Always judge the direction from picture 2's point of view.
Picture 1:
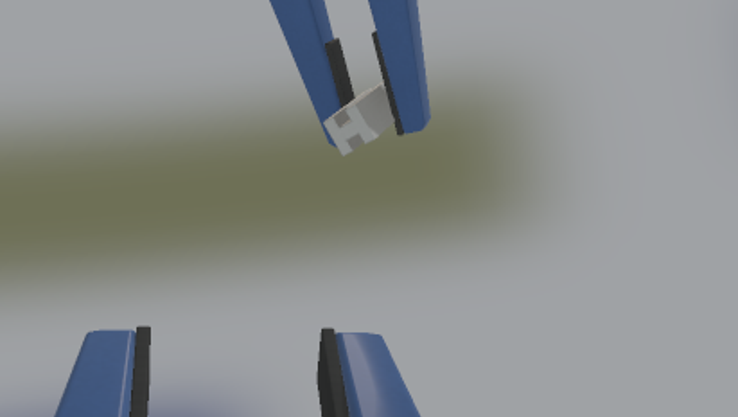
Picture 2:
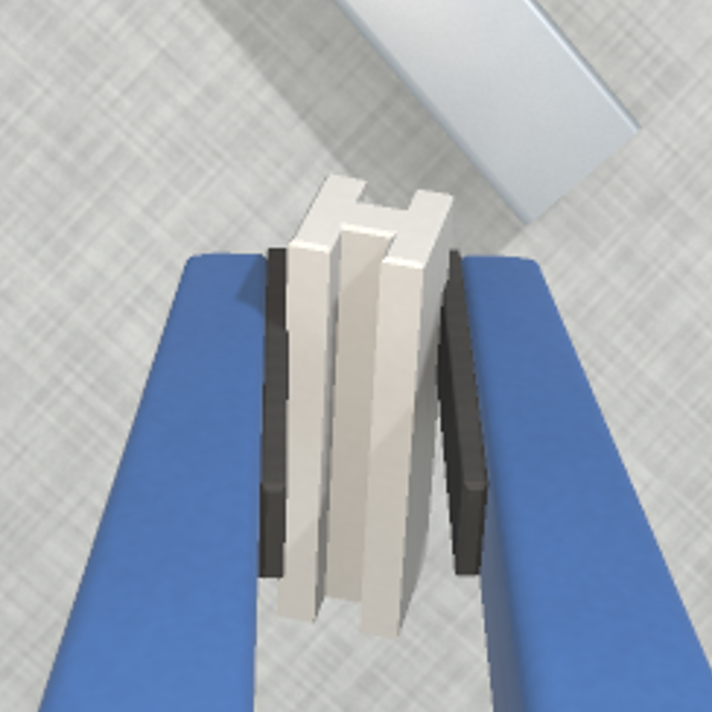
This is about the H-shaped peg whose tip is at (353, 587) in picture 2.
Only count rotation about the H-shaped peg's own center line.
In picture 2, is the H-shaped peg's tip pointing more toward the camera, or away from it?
away
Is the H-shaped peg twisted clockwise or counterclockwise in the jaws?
clockwise
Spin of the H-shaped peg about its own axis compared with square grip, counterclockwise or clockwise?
clockwise
